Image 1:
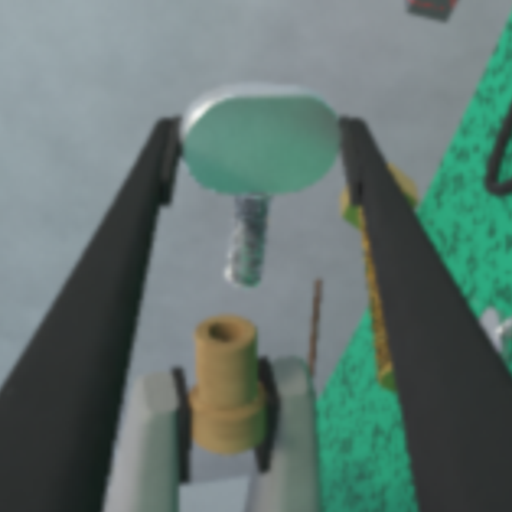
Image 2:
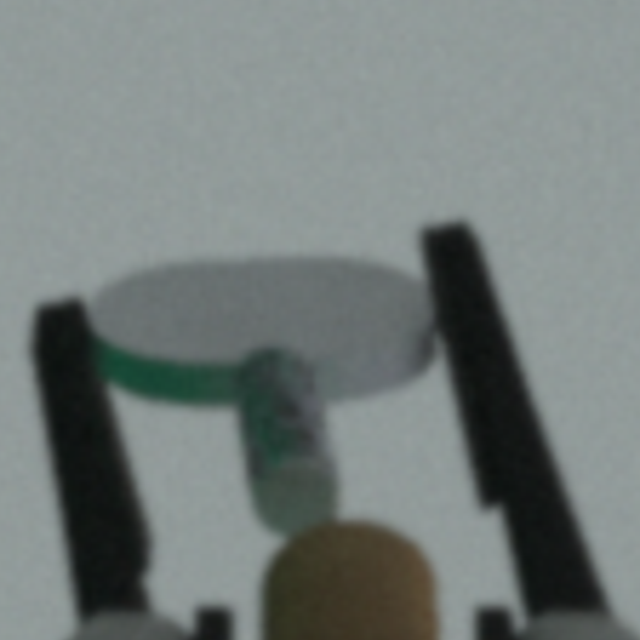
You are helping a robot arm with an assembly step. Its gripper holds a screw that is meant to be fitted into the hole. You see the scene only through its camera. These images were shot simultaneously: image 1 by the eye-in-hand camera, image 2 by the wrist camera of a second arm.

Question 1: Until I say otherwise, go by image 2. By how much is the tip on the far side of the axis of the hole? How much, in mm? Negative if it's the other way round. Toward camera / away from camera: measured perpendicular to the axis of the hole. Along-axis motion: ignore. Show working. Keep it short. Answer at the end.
Image 2: tip at [297, 500], hole at [348, 589]
Image 1: tip at [243, 278], hole at [226, 330]
Let g be the gap along the axis, d the offset away from image 2's camera, and s the offset to the right in image 2
s ≈ -3.1 mm
In image 2 it looks 5.7 mm out along the axis: 0.57 g - 0.82 d - 0.01 s = 5.7
In image 1 it looks 8.7 mm out along the axis: 0.82 g - 0.57 d - 0.09 s = 8.7
Solving: g = 10.6 mm, d = 0.4 mm
Answer: 0.4
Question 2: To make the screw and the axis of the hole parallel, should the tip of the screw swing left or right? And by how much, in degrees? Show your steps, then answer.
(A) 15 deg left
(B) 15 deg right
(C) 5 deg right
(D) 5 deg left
Tip at [297, 500]
30 mm back along its center line: [258, 307]
If it were straight, that would be at [296, 273]
The difference has a component of 38.6 px left
At about 13.84 px/mm, that's 38.6 / 13.84 = 2.8 mm
Its tail end leans asin(2.8 / 30) = 5° that way, so its tip points right
Answer: D
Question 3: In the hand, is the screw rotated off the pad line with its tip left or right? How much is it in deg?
6 deg right
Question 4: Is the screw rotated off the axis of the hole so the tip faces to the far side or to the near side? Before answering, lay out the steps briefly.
Tip at [297, 500]
30 mm back along its center line: [258, 307]
If it were straight, that would be at [296, 273]
The difference has a component of 31.8 px to the far side
At about 12.08 px/mm, that's 31.8 / 12.08 = 2.6 mm
Its tail end leans asin(2.6 / 30) = 5° that way, so its tip points to the near side
Answer: Near side
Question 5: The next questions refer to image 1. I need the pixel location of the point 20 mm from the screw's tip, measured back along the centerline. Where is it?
[256, 174]
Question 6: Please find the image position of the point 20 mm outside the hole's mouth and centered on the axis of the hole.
[224, 229]
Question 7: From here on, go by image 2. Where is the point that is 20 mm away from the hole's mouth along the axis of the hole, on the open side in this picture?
[343, 417]
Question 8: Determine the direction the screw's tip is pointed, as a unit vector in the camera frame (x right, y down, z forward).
[0.09, 0.44, -0.89]
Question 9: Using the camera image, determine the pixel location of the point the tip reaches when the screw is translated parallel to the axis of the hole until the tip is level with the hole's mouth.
[298, 595]
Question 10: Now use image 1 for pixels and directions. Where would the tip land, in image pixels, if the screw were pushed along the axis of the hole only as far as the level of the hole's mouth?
[244, 330]
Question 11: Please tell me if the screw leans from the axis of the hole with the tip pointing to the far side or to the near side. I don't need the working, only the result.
Far side
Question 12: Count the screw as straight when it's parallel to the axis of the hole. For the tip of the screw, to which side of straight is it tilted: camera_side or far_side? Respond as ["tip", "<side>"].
["tip", "far_side"]
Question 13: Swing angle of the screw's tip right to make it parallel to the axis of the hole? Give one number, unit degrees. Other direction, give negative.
6
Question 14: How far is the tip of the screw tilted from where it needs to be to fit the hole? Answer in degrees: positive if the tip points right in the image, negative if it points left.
-6°
